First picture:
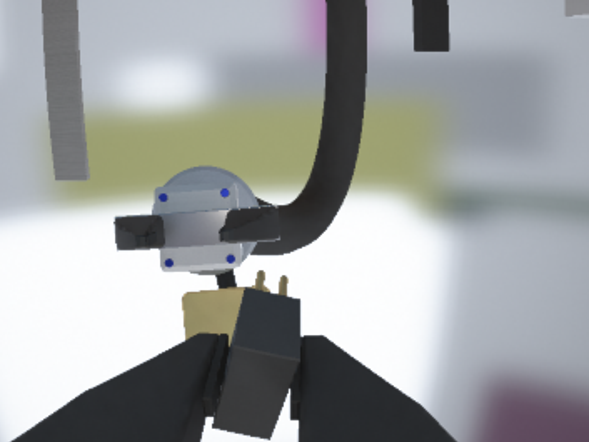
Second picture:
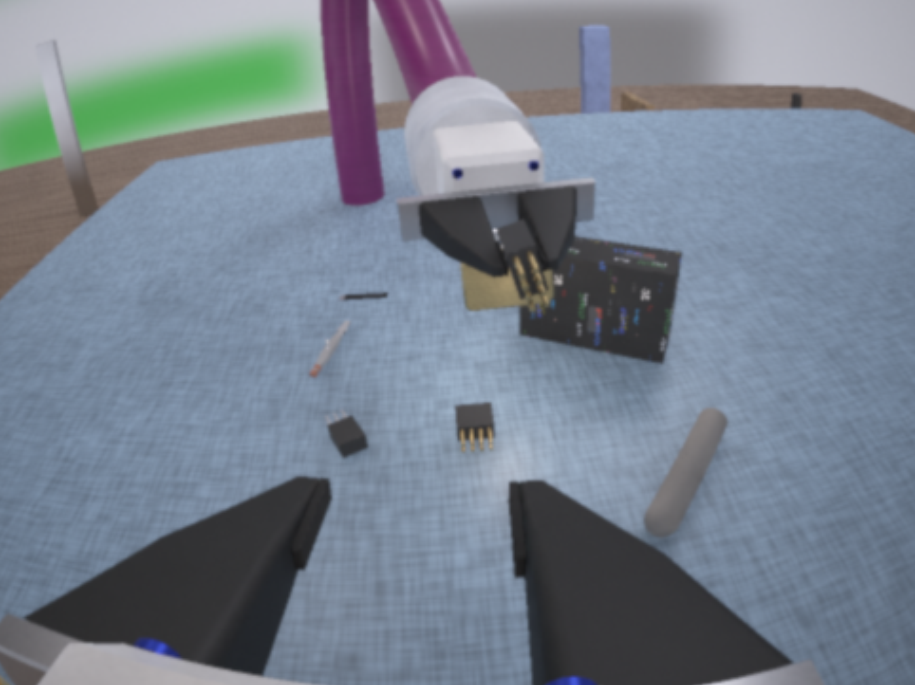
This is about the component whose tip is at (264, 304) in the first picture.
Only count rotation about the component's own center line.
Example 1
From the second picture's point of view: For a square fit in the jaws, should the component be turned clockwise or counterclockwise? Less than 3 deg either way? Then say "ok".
Clockwise
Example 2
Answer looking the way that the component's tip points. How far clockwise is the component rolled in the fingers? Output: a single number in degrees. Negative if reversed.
15
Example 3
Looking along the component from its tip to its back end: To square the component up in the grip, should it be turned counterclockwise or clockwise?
Clockwise
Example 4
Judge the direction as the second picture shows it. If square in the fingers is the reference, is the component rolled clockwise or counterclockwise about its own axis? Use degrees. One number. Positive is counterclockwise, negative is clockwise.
15
